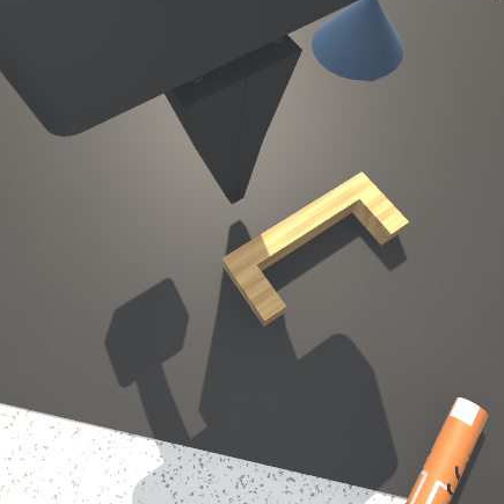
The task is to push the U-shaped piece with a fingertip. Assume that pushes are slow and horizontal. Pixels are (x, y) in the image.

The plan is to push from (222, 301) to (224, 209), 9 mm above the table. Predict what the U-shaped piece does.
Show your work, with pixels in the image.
In the image, it goes mostly up.
The center of mass is at (308, 237).
The push's line passes left of the center of mass.
Pushing up, left of the center of mass, turns it clockwise.
Answer: It slides, and turns clockwise by about 25° (seen from above).
